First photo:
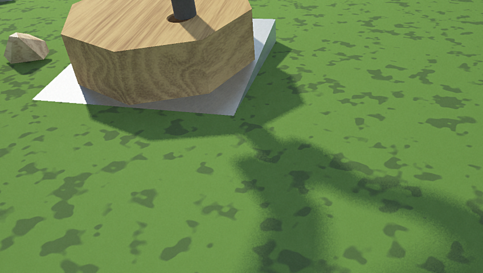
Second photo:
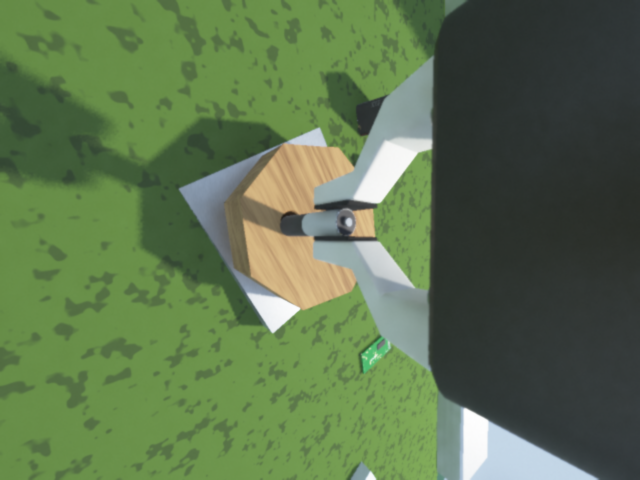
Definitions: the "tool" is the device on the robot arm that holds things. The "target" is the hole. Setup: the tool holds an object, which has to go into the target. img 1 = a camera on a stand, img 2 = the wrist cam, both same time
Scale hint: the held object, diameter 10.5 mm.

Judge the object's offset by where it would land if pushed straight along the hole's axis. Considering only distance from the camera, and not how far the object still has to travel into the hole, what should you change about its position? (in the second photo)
Move it farther from the camera
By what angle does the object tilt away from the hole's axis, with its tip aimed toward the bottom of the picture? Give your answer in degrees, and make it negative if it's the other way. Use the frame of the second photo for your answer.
2.1
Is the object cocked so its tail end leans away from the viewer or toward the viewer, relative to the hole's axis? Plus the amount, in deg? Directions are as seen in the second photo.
0.0°
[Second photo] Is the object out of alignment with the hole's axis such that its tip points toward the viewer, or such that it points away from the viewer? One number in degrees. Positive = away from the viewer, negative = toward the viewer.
0.0
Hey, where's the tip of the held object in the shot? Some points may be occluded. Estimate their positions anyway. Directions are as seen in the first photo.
(185, 15)
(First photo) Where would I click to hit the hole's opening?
(179, 17)
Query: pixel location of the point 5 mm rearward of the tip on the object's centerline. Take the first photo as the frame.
(183, 5)
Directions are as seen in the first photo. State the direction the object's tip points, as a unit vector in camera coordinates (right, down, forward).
[0.10, 0.77, 0.63]
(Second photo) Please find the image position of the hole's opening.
(291, 221)
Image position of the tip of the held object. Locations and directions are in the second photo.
(288, 226)
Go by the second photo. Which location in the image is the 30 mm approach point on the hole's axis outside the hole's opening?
(326, 220)
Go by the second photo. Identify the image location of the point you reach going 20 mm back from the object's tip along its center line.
(310, 224)
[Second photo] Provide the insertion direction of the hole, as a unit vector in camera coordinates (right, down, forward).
[-0.59, -0.05, 0.80]
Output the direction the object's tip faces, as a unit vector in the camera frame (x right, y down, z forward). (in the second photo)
[-0.59, -0.01, 0.80]
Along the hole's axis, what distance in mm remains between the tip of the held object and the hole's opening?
0.3 mm
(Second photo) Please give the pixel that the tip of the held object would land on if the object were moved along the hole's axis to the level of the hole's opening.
(288, 226)
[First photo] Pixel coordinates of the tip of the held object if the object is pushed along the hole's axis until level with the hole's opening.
(185, 16)
